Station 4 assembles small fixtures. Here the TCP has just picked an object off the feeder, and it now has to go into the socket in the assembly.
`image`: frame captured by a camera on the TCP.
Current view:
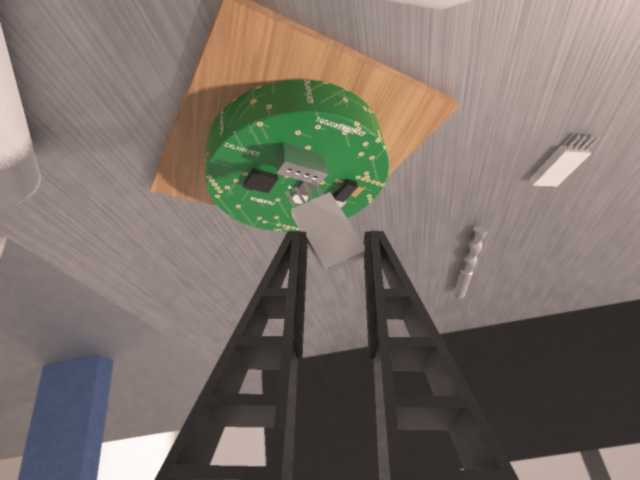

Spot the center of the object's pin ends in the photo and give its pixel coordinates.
(300, 186)
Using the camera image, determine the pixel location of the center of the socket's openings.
(302, 173)
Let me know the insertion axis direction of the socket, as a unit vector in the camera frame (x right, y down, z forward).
[-0.12, -0.84, 0.52]
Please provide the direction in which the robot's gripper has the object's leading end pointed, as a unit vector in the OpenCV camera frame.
[-0.46, -0.78, 0.42]
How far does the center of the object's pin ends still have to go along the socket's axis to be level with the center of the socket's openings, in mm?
3 mm
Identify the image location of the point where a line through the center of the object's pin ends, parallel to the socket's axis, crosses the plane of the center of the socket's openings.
(299, 178)
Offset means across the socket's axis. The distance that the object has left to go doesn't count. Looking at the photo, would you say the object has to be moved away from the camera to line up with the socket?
No
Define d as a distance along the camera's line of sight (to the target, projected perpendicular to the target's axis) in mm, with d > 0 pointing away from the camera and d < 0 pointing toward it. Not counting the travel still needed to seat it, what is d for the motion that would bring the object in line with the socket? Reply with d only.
-2
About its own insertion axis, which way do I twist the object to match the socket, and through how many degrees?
Clockwise, through 32 degrees.
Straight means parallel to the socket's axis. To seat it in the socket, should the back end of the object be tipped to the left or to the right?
left
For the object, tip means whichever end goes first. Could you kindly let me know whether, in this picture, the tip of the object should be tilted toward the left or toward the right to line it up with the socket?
The tip should be tilted toward the right.
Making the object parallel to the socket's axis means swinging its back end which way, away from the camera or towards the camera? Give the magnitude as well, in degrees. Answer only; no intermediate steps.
Towards, 4°
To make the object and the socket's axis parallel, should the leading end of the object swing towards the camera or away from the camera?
Away
